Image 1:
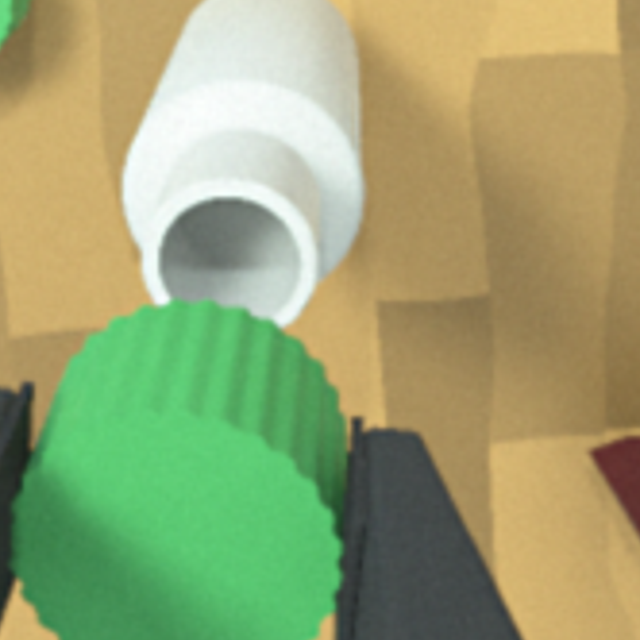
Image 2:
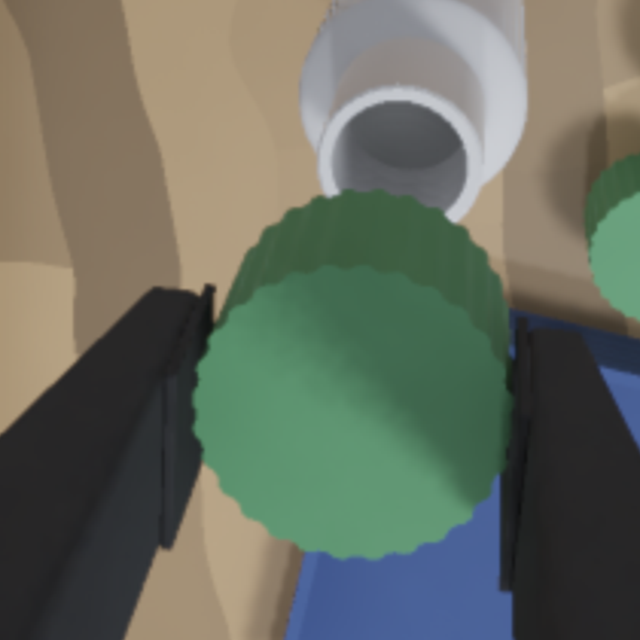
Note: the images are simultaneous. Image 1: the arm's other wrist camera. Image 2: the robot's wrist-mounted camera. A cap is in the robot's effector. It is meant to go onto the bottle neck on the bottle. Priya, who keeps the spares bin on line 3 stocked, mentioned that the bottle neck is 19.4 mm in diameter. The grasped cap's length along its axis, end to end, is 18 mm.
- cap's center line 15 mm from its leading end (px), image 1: (177, 536)
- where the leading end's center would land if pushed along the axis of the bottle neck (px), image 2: (398, 165)
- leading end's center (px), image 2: (367, 321)
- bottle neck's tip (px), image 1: (229, 264)
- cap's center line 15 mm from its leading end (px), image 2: (354, 400)
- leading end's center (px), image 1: (198, 431)
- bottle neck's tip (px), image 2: (399, 165)
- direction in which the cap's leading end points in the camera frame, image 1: [0.13, -0.36, 0.92]
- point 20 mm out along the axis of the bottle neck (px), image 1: (214, 341)
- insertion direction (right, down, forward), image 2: [0.11, -0.30, 0.95]
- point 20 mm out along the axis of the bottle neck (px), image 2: (385, 237)
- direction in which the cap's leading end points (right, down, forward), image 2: [0.09, -0.24, 0.97]
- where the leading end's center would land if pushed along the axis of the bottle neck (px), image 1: (230, 264)
